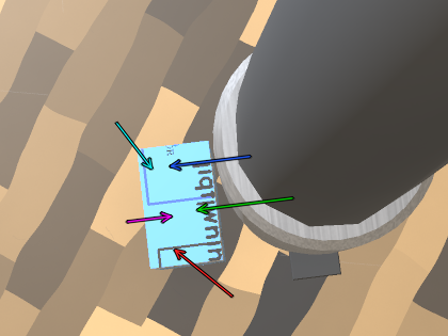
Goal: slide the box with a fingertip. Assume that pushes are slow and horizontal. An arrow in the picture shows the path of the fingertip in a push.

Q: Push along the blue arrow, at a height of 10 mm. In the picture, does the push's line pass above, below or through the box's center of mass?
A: Above it

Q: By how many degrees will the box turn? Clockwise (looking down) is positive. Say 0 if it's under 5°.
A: -45
